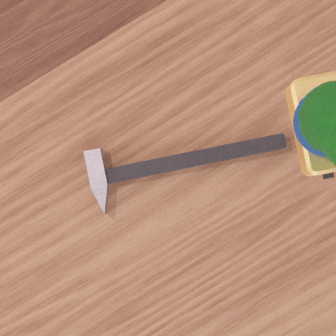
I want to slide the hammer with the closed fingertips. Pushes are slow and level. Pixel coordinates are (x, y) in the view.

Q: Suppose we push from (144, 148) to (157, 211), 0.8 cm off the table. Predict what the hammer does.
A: It slides, and turns clockwise by about 55° (seen from above).

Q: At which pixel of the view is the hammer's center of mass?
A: (113, 173)
